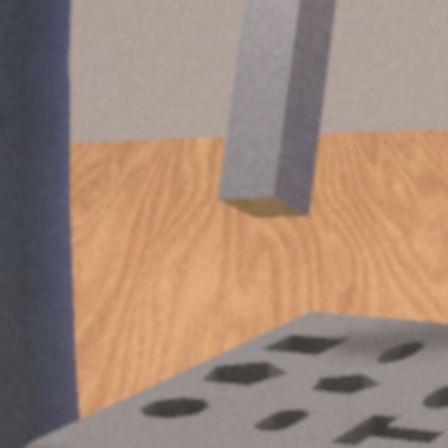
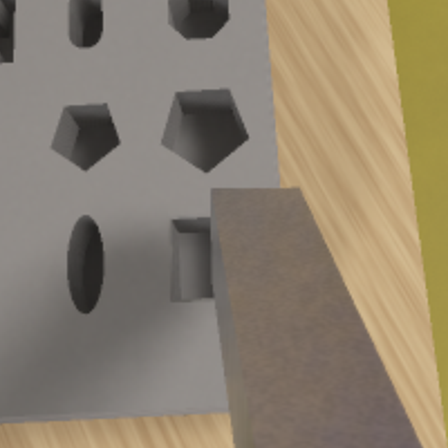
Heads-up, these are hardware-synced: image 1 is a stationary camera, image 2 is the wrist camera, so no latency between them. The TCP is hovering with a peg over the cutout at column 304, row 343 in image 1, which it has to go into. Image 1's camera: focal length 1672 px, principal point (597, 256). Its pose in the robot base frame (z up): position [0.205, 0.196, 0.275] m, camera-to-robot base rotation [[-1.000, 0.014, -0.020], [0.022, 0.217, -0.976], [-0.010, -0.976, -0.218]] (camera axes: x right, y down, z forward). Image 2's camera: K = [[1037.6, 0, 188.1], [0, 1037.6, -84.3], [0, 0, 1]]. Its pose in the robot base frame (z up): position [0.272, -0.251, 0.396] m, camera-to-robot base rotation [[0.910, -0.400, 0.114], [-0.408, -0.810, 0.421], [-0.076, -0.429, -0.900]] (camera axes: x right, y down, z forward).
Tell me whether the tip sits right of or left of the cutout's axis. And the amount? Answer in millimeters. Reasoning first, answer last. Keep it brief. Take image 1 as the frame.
Tip at (263, 207), cutout at (304, 343)
Gap along the axis ≈ 34.5 mm
Pushed straight in, it lands at (270, 339)
Its miss has a component of 33.5 px left
Scale that way ≈ 3.96 px/mm
Offset = 33.5 / 3.96 = 8.5 mm
=> left, 8.5 mm
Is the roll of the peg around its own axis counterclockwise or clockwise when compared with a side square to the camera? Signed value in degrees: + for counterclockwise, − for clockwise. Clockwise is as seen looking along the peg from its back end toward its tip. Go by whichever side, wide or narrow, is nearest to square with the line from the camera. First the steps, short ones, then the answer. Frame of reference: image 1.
Across its tip, its midline runs from (236, 208) to (291, 206)
Square to the camera, that would run from (230, 203) to (296, 212)
So it's rolled about 35° clockwise
=> -35
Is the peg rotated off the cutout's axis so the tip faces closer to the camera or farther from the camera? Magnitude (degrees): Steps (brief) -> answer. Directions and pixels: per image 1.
If it were straight, the peg would be seen about 79° from end-on
It's seen about 105° from end-on
Its back end leans 105 - 79 = 26° farther from the camera, so its tip points closer to the camera
=> closer, 26°
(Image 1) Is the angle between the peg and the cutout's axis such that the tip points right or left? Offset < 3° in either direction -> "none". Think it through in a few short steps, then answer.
Tip at (263, 207)
50 mm back along its center line: (288, 24)
If it were straight, that would be at (252, 9)
The difference has a component of 34.5 px right
At about 4.0 px/mm, that's 34.5 / 4.0 = 8.6 mm
Its back end leans asin(8.6 / 50) = 10° that way, so its tip points left
=> left
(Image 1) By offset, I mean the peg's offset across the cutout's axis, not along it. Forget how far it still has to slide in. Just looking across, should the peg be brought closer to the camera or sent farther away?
closer
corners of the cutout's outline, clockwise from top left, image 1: (258, 348), (292, 332), (349, 337), (316, 354)
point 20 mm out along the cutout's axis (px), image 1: (300, 266)
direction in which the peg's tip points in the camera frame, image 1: [-0.08, 0.97, -0.25]
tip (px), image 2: (255, 232)
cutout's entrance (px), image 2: (210, 256)
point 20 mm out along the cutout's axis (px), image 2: (205, 243)
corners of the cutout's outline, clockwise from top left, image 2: (170, 218), (246, 214), (252, 295), (173, 299)
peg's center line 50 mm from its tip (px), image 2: (288, 350)
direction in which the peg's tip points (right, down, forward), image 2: [-0.03, -0.02, 1.00]
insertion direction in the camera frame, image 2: [0.08, 0.43, 0.90]
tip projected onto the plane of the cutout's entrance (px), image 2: (258, 257)
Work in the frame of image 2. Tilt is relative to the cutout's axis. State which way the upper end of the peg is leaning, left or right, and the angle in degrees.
Right, 5 degrees
